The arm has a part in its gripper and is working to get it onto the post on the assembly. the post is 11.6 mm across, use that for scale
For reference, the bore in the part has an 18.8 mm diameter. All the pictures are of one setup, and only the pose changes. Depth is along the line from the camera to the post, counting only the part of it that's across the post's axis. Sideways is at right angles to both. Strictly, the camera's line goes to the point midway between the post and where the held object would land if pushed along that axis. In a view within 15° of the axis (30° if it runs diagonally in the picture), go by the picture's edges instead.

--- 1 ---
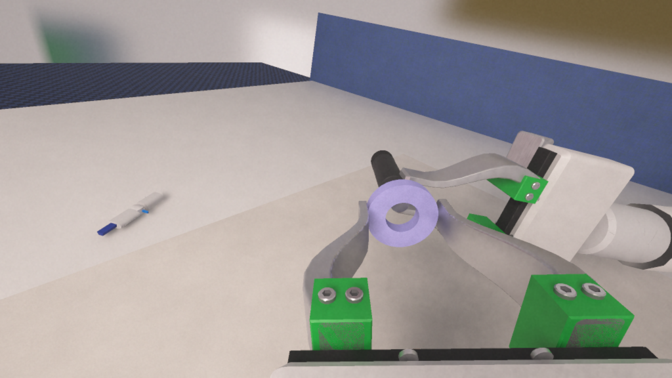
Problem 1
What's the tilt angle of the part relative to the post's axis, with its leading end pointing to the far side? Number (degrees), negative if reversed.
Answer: 0
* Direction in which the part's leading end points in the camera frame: [0.01, -0.41, 0.91]

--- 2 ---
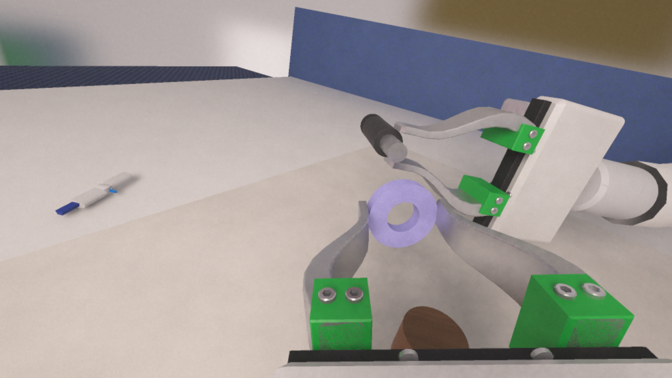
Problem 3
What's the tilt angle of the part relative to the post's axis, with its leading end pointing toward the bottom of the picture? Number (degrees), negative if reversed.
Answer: 1
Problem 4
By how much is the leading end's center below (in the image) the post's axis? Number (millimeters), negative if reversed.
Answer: 32.8
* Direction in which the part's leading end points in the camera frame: [-0.14, -0.38, 0.92]

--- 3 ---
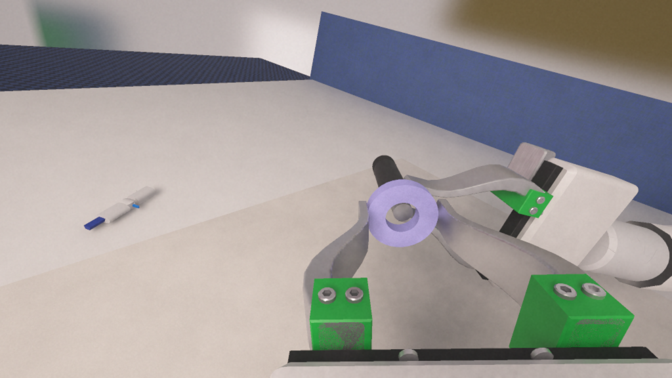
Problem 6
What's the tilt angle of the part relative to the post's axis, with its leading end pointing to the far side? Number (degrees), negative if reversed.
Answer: 0
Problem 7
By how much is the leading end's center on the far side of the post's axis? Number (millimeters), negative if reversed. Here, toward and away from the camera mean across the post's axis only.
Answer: -2.6
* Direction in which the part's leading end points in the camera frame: [0.01, -0.41, 0.91]

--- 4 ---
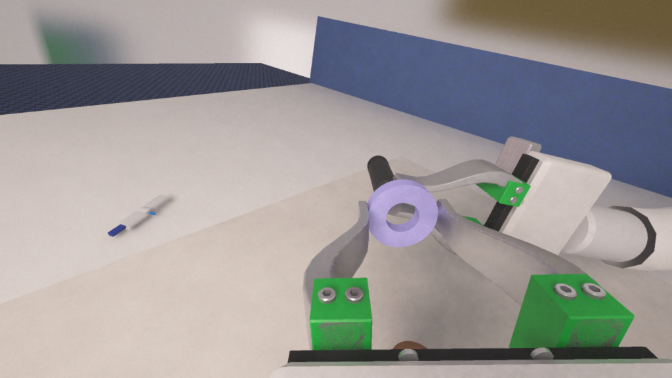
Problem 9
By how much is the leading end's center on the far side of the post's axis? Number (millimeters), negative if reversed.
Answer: -7.2
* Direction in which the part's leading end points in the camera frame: [-0.03, -0.40, 0.91]

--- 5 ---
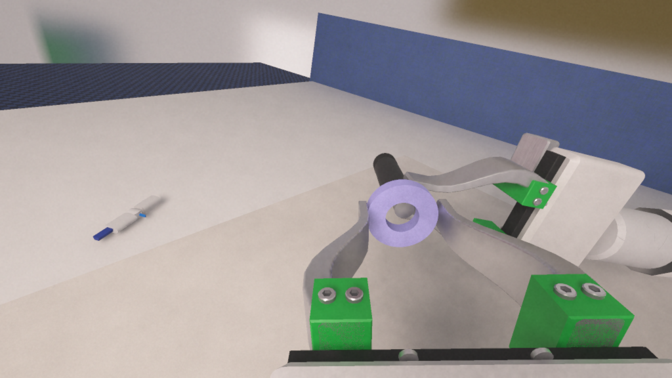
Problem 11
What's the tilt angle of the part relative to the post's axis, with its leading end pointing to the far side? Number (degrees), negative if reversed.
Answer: 0
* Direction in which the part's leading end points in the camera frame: [0.01, -0.41, 0.91]

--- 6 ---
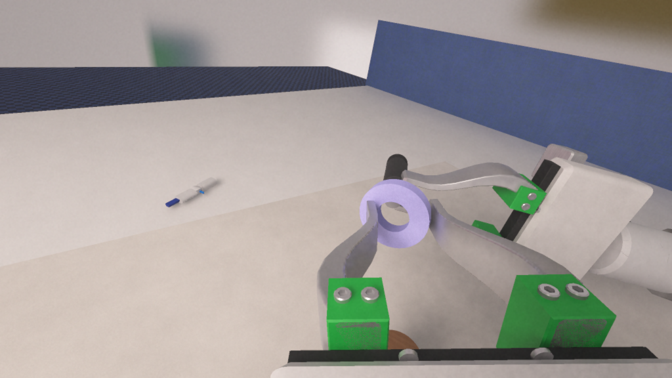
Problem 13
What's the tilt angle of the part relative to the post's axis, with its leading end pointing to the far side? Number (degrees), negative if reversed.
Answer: 1
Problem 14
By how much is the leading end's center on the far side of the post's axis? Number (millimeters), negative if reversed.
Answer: -7.2
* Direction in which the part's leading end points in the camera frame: [0.44, -0.35, 0.83]
